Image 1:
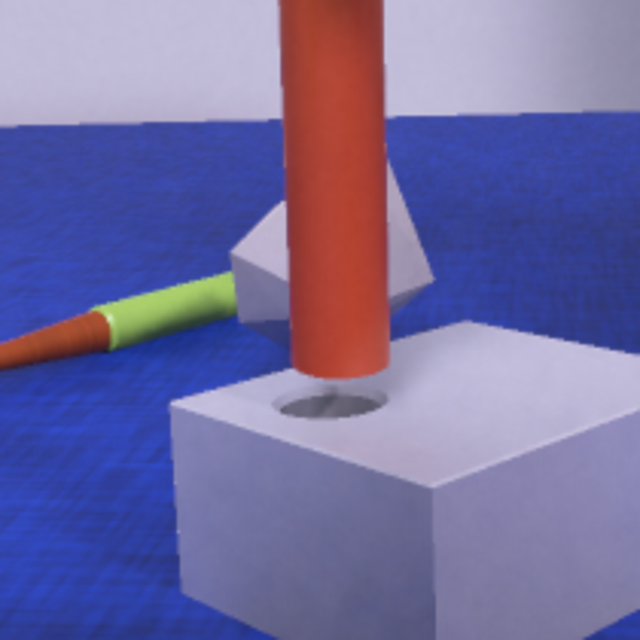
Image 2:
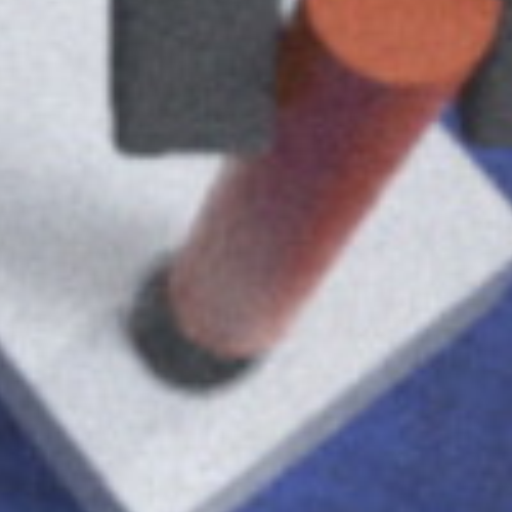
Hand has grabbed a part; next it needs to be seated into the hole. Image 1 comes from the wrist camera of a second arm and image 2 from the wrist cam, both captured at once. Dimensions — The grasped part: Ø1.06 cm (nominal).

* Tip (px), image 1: x=341, y=362
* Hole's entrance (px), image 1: x=330, y=401
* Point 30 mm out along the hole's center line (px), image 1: x=318, y=127
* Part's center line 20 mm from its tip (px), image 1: x=335, y=179
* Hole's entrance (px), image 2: x=196, y=321
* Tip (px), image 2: x=235, y=291
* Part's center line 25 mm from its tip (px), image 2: x=288, y=196
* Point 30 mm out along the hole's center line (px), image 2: x=219, y=215
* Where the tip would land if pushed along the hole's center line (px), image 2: x=230, y=307
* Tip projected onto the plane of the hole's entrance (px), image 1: x=343, y=408
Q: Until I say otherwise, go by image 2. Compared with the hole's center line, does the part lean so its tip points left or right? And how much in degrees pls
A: 4° left
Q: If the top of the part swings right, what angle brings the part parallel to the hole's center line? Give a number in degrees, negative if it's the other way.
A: -4
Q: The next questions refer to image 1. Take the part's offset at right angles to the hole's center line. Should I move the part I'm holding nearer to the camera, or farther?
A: I should move it farther.
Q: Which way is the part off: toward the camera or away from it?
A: Toward the camera, 2.8 mm.
